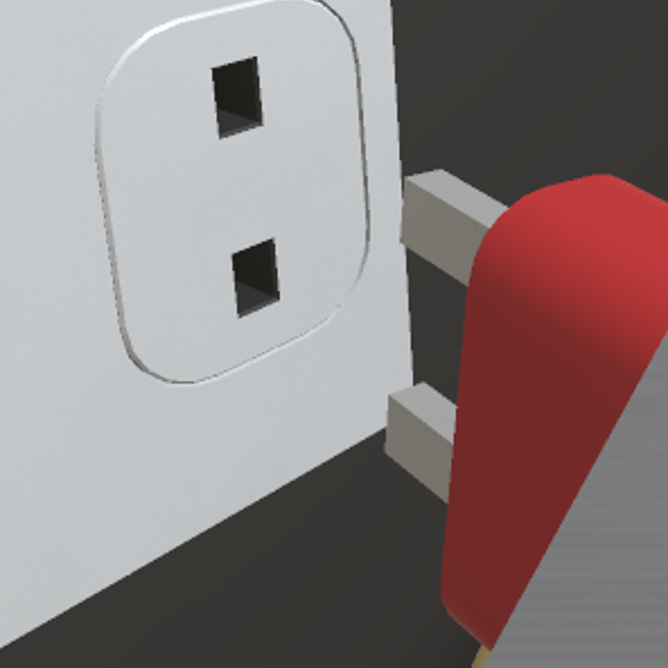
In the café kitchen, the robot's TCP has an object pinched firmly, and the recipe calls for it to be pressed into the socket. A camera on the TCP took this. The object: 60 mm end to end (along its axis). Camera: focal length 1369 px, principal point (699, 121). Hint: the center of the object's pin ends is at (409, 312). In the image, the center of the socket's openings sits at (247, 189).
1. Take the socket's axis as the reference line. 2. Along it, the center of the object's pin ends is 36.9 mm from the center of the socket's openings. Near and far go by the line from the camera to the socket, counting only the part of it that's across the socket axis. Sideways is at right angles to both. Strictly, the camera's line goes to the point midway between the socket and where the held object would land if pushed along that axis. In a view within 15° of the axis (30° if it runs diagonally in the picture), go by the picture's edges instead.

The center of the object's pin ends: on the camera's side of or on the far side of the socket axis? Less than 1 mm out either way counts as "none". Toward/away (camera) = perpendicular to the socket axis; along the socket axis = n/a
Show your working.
Tip at (409, 312), socket at (247, 189)
Gap along the axis ≈ 36.9 mm
Pushed straight in, it lands at (168, 212)
Its miss has a component of 61.7 px towards the camera
Scale that way ≈ 7.35 px/mm
Offset = 61.7 / 7.35 = 8.4 mm
So: camera's side
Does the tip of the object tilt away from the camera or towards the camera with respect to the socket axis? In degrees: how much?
3° away
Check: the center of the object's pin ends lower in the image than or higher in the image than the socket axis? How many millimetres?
5.4 mm lower
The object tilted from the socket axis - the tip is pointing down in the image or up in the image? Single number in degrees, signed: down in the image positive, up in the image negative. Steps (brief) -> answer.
Tip at (409, 312)
20 mm back along its center line: (550, 411)
If it were straight, that would be at (574, 380)
The difference has a component of 36.8 px down in the image
At about 12.2 px/mm, that's 36.8 / 12.2 = 3.0 mm
Its back end leans asin(3.0 / 20) = 9° that way, so its tip points up in the image
So: -9
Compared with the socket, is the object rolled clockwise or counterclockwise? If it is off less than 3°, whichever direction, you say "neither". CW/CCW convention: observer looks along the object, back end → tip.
clockwise
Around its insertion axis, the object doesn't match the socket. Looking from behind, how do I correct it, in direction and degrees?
Counter-clockwise by 4°
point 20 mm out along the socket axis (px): (368, 235)
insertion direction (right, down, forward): [-0.81, -0.21, 0.54]
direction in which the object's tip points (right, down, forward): [-0.72, -0.33, 0.61]
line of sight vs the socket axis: 41°
